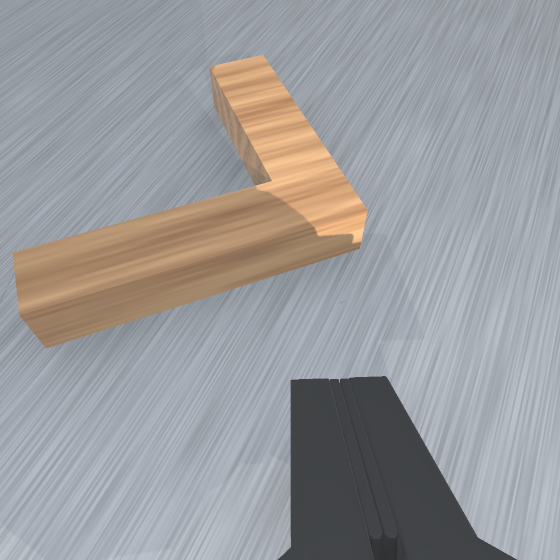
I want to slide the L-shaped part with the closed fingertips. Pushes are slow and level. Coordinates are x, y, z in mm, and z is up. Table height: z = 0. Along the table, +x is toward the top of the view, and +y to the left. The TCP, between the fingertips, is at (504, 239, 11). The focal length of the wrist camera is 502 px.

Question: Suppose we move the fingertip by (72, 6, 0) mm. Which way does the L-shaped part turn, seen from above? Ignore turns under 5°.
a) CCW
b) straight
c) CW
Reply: a
